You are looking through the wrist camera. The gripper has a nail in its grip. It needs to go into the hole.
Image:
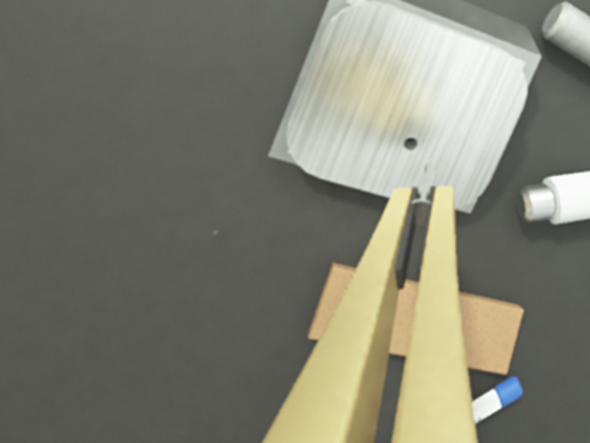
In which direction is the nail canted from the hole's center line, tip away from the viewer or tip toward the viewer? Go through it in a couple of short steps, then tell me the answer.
Tip at [430, 159]
20 mm back along its center line: [424, 193]
If it were straight, that would be at [437, 187]
The difference has a component of 4.3 px away from the viewer
At about 2.74 px/mm, that's 4.3 / 2.74 = 1.6 mm
Its tail end leans asin(1.6 / 20) = 5° that way, so its tip points toward the viewer
=> Toward
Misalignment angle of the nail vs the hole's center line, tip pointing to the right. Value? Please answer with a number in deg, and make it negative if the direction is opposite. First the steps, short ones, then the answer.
Tip at [430, 159]
20 mm back along its center line: [424, 193]
If it were straight, that would be at [437, 187]
The difference has a component of 13.7 px to the left
At about 3.09 px/mm, that's 13.7 / 3.09 = 4.4 mm
Its tail end leans asin(4.4 / 20) = 13° that way, so its tip points to the right
=> 13
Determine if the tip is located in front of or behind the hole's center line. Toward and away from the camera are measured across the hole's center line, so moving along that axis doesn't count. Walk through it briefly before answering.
Tip at [430, 159], hole at [410, 144]
Gap along the axis ≈ 7.6 mm
Pushed straight in, it lands at [428, 150]
Its miss has a component of 10.1 px away from the viewer
Scale that way ≈ 2.43 px/mm
Offset = 10.1 / 2.43 = 4.2 mm
=> Behind
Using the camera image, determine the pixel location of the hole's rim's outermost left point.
[403, 145]
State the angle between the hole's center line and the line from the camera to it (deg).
25
